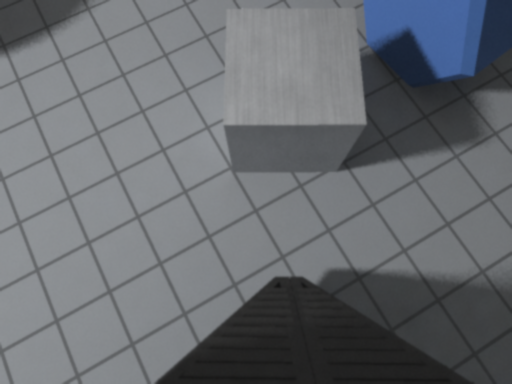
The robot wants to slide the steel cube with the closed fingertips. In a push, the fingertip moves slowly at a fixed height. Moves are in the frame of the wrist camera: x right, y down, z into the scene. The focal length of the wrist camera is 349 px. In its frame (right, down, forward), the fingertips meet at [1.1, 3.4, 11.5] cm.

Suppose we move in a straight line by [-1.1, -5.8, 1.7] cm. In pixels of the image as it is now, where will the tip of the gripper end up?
[254, 129]

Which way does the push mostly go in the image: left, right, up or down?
up

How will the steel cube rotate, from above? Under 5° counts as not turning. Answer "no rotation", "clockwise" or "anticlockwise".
clockwise
